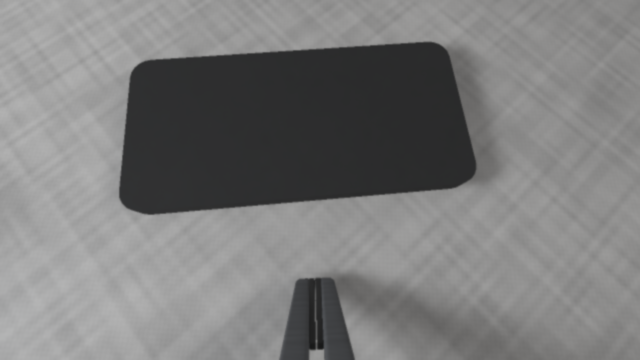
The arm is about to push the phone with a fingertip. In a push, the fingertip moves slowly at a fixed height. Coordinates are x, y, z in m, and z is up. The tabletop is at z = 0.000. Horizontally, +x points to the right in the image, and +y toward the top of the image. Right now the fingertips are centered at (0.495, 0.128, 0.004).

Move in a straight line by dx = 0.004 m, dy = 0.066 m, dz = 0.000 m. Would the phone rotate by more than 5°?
Yes
